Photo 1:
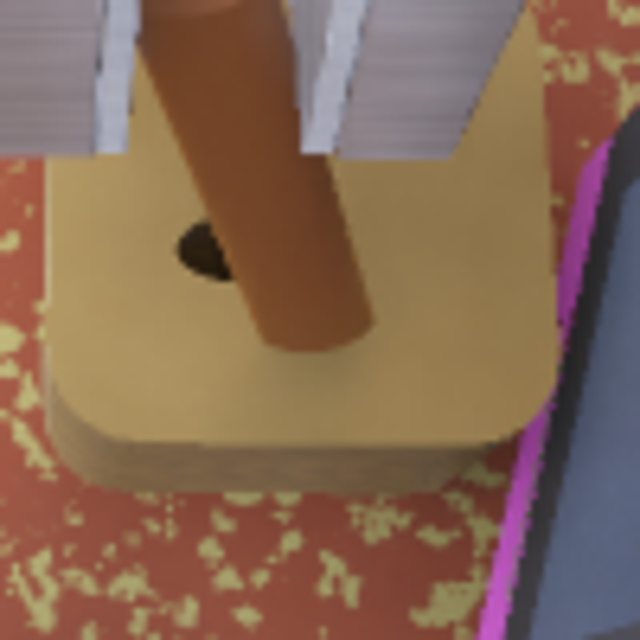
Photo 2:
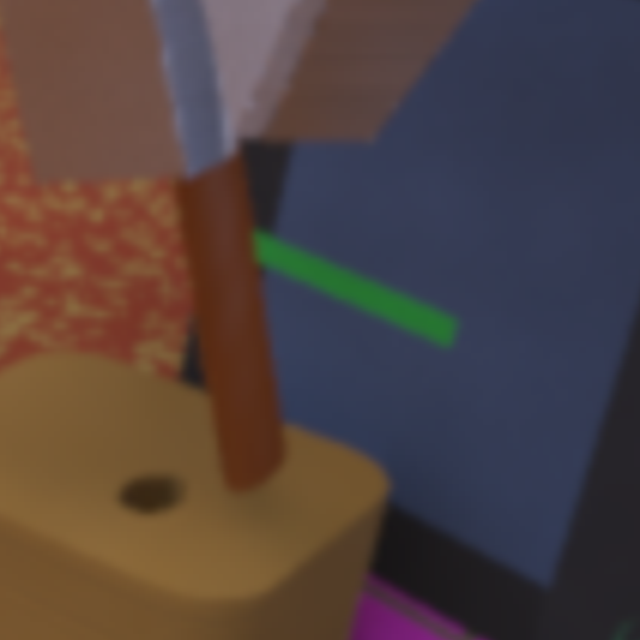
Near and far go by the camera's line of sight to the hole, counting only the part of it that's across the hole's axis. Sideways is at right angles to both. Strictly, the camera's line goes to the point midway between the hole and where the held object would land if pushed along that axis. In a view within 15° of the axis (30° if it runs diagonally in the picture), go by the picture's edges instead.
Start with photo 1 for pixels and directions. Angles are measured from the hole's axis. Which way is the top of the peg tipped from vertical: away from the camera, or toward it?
away
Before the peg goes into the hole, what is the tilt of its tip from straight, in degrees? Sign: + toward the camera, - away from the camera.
+3°
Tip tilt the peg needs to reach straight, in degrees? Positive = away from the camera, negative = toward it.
+3°
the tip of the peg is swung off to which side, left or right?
right
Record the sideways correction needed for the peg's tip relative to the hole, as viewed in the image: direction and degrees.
Left, 20°
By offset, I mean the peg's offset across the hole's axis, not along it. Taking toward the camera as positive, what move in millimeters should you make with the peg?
-4.1 mm
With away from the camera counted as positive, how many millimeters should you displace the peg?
4.1 mm
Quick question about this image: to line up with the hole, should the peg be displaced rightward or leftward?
It should be displaced leftward.
